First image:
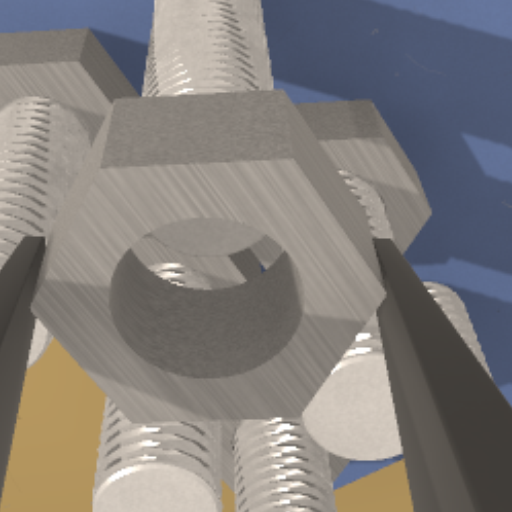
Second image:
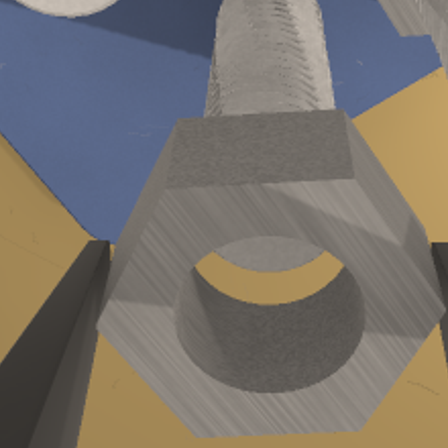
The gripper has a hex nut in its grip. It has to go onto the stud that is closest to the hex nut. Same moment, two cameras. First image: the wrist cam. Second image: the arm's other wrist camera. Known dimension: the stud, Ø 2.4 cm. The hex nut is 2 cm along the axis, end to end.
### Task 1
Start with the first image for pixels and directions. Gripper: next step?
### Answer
It's lined up and straight, so push it straight on.
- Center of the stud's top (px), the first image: (207, 193)
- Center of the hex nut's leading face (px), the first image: (207, 218)
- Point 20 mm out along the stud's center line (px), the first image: (207, 267)
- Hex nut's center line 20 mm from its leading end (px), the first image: (206, 299)
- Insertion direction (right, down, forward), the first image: [0.02, -0.49, 0.87]
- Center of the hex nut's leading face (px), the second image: (268, 235)
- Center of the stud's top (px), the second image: (269, 210)
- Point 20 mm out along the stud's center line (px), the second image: (268, 284)
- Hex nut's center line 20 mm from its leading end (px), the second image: (269, 316)
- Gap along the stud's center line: 7.3 mm
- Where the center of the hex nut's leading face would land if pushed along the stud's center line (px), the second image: (269, 210)
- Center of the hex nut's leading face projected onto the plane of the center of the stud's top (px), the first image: (207, 193)
